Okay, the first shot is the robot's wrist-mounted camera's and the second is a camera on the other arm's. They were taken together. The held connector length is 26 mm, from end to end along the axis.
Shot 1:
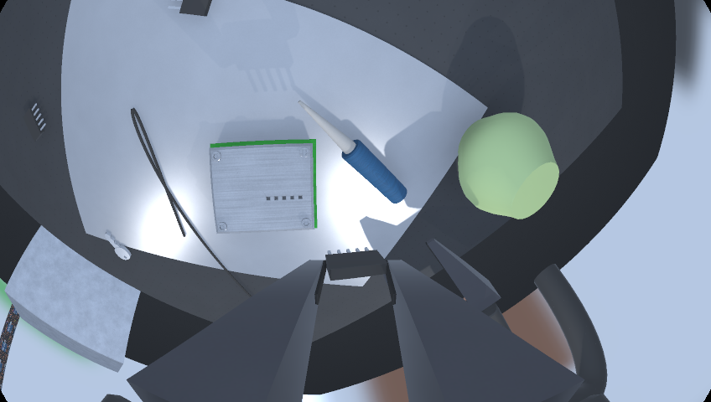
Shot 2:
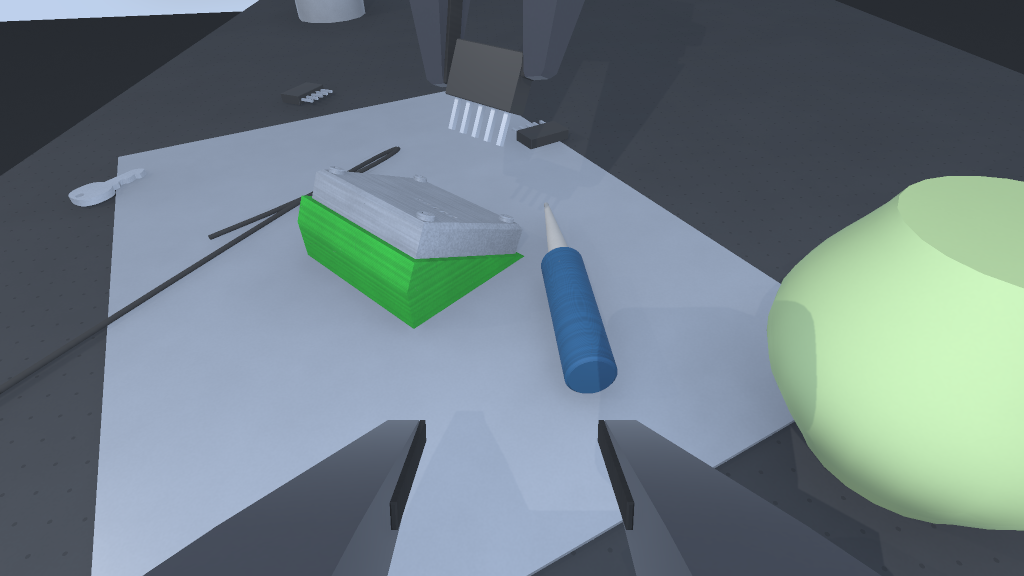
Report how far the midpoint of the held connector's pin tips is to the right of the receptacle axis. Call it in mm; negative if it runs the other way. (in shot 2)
7.2

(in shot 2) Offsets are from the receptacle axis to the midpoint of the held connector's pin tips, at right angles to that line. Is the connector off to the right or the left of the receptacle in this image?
The right

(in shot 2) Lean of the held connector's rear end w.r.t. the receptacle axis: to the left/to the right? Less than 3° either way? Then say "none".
none

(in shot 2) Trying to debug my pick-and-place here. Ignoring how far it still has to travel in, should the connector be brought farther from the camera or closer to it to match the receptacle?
Farther
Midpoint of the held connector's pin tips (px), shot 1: (347, 250)
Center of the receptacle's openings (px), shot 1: (284, 197)
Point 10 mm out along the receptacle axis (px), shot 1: (283, 201)
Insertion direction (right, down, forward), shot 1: [-0.25, -0.21, 0.95]
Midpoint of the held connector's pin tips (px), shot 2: (474, 137)
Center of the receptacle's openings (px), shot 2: (435, 207)
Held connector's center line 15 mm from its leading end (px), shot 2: (487, 85)
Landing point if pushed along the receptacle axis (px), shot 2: (449, 239)
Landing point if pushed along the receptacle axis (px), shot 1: (336, 231)
